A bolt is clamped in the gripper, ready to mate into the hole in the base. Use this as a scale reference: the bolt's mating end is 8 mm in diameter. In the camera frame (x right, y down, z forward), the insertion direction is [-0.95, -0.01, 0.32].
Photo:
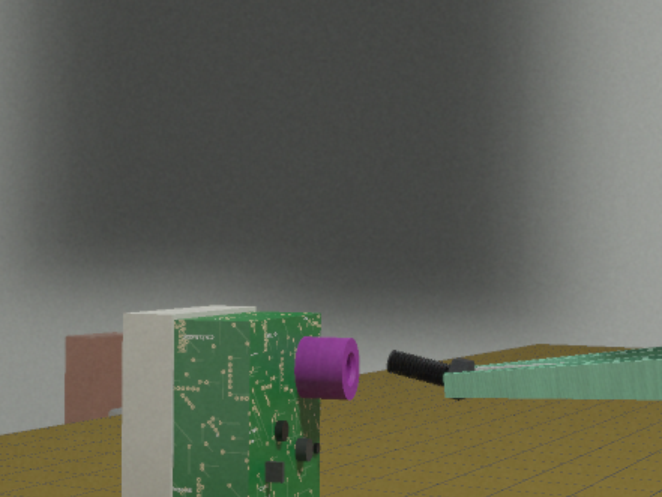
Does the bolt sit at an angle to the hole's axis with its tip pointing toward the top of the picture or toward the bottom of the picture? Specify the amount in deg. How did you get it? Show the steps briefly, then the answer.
Tip at (391, 360)
10 mm back along its center line: (419, 368)
If it were straight, that would be at (421, 361)
The difference has a component of 6.5 px toward the bottom of the picture
At about 3.11 px/mm, that's 6.5 / 3.11 = 2.1 mm
Its rear end leans asin(2.1 / 10) = 12° that way, so its tip points toward the top of the picture
=> up, 12 degrees
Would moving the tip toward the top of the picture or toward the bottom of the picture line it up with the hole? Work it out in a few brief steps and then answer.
Tip at (391, 360), hole at (351, 369)
Gap along the axis ≈ 12.2 mm
Pushed straight in, it lands at (355, 359)
Its miss has a component of 9.5 px toward the top of the picture
Scale that way ≈ 3.07 px/mm
Offset = 9.5 / 3.07 = 3.1 mm
=> down
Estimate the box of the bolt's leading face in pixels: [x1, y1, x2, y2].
[386, 349, 396, 372]
